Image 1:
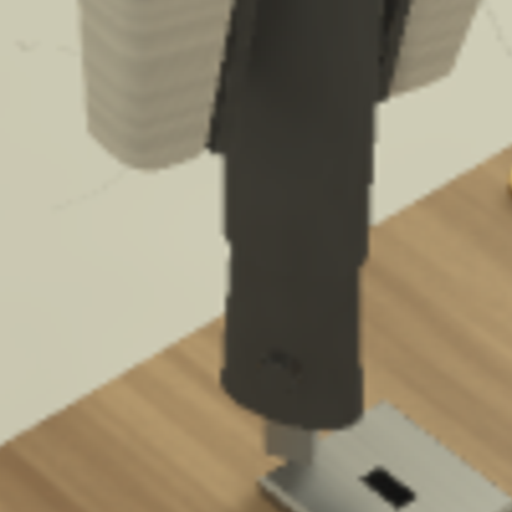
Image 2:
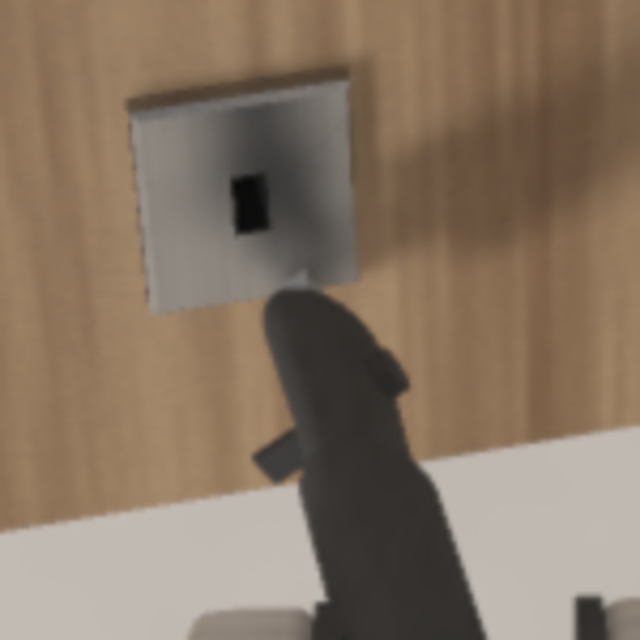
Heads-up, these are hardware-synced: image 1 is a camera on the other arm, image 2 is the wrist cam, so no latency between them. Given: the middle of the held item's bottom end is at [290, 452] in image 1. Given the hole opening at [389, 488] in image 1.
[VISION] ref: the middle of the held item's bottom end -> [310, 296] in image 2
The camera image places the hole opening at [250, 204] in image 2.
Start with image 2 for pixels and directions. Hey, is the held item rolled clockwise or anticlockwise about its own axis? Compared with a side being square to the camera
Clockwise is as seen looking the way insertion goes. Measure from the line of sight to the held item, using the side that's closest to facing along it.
anticlockwise
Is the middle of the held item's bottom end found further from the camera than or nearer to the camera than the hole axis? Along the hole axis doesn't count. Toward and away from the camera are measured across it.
further
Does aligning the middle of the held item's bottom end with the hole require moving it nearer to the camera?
yes
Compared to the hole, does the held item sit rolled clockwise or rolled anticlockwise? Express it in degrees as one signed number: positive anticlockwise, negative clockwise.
+31.2
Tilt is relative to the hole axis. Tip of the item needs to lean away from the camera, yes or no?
No
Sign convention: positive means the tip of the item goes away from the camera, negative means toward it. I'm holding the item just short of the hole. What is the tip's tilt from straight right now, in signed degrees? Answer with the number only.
5.6
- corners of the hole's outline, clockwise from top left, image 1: [358, 479], [380, 465], [419, 496], [398, 511]
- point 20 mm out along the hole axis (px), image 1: [381, 255]
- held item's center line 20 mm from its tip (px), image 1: [295, 231]
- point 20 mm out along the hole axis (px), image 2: [318, 443]
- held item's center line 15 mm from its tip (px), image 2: [357, 453]
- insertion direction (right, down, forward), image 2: [-0.17, -0.54, 0.82]
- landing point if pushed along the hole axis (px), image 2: [309, 293]
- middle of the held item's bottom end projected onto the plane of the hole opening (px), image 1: [290, 455]
